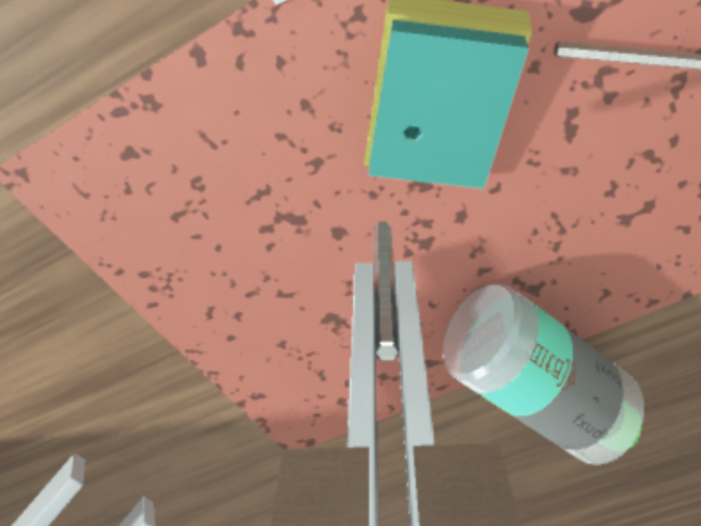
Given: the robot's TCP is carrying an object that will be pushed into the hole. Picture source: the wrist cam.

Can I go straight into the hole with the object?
Not yet. Tilt the object's rear end 2° left and 18° to the far side, pivoting on its leading end. Roll it 10° clockwise, as seen from its rear end. Shift the object 10.5 mm right and 6.1 mm to the near side. Then push it straight in.
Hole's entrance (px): (412, 133)
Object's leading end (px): (382, 227)
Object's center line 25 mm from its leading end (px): (384, 269)
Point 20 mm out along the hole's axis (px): (414, 169)
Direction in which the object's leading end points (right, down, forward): [0.01, -0.33, 0.94]
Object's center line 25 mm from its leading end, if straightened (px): (381, 290)
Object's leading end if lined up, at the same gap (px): (415, 214)
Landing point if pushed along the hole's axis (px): (384, 147)
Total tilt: 19°
